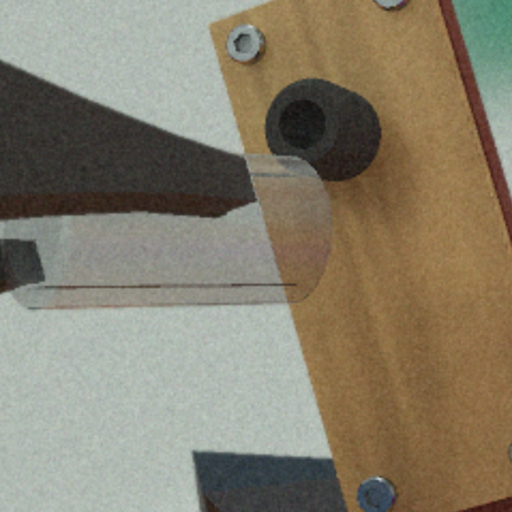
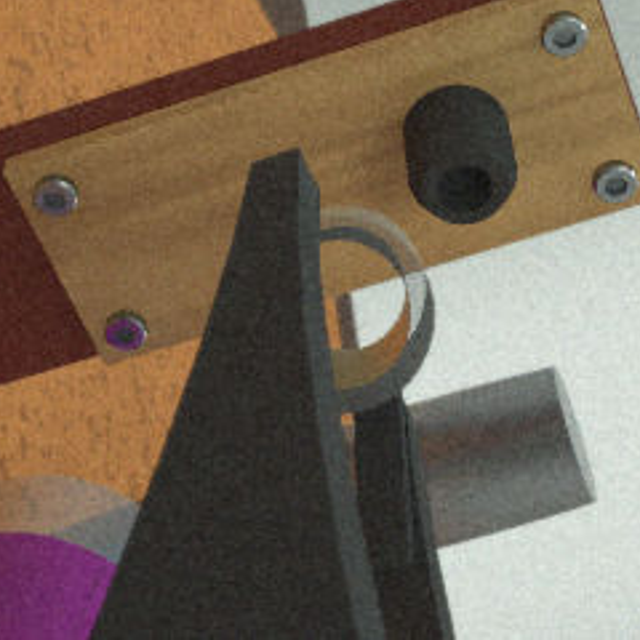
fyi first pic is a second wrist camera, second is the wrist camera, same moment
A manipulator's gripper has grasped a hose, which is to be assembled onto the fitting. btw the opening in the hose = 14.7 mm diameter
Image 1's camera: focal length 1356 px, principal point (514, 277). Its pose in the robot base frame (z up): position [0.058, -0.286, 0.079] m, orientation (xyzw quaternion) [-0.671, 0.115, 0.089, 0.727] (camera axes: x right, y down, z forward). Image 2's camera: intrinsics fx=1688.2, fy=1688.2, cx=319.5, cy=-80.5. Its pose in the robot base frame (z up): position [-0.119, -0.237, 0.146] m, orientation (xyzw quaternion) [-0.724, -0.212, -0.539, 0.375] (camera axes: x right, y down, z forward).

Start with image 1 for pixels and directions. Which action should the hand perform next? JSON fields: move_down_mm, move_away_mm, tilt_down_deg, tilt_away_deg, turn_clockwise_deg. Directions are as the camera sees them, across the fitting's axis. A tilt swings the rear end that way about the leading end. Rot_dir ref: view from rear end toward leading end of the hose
{"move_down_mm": -14.5, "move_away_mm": 7.2, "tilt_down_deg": -8, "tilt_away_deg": -32, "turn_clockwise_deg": 0}
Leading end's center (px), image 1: (289, 230)
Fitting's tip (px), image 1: (302, 124)
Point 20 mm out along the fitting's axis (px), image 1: (243, 105)
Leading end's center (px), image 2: (344, 287)
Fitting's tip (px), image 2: (464, 188)
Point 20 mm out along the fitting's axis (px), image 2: (479, 286)
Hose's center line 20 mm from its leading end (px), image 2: (341, 301)
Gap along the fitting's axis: 14.0 mm
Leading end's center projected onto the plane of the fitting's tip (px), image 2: (342, 219)
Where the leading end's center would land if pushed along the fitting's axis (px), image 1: (327, 234)
